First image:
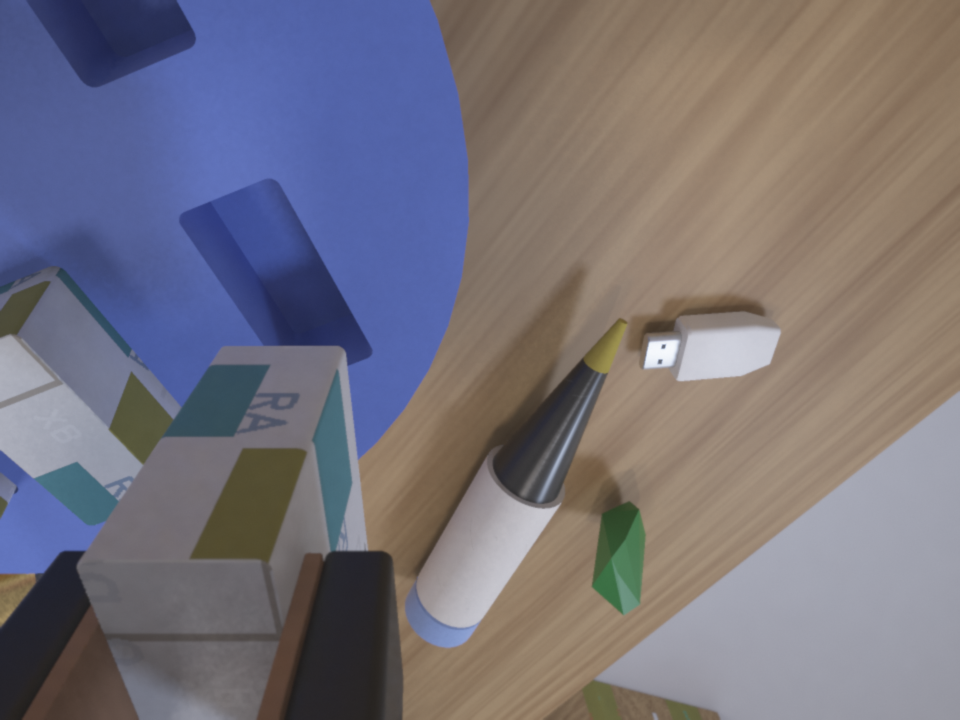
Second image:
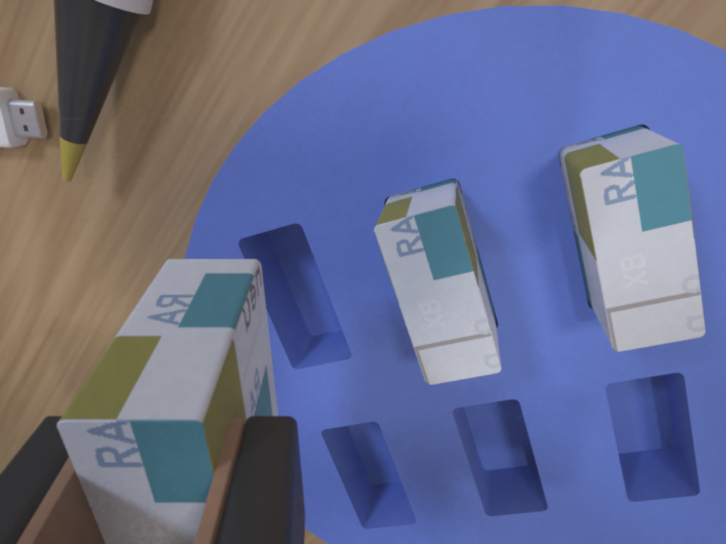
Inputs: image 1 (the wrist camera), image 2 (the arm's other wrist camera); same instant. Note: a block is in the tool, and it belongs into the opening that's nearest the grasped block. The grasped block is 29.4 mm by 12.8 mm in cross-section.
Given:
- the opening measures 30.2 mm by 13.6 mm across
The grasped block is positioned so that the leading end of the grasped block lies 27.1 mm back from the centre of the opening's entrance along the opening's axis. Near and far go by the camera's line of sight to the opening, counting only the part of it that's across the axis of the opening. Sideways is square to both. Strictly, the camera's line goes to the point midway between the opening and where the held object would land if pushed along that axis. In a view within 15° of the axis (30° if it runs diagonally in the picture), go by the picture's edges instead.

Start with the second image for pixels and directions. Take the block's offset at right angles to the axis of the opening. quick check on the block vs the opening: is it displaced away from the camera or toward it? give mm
toward the camera, 3.6 mm
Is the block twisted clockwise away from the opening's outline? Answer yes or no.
Yes
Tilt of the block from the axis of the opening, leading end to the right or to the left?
left
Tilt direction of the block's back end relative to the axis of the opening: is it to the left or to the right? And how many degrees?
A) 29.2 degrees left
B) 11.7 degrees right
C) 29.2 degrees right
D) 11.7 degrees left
B
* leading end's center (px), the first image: (300, 460)
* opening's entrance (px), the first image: (284, 292)
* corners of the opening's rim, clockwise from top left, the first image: (174, 215), (274, 175), (375, 355), (292, 387)
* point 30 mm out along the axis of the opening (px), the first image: (268, 441)
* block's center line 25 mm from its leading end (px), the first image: (230, 657)
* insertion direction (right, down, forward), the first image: [-0.17, -0.59, 0.79]
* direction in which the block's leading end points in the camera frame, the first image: [0.00, -0.50, 0.86]
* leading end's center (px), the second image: (227, 346)
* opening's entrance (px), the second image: (296, 301)
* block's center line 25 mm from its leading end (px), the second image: (173, 494)
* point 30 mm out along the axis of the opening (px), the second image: (238, 392)
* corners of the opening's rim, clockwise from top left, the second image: (236, 240), (300, 221), (353, 358), (293, 370)
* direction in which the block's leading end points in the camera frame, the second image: [0.00, -0.50, 0.86]
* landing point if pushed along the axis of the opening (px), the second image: (283, 272)
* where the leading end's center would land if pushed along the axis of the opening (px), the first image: (307, 326)
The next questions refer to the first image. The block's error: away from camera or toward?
Away from the camera.
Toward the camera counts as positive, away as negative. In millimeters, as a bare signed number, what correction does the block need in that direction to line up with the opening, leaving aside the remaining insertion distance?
5.3
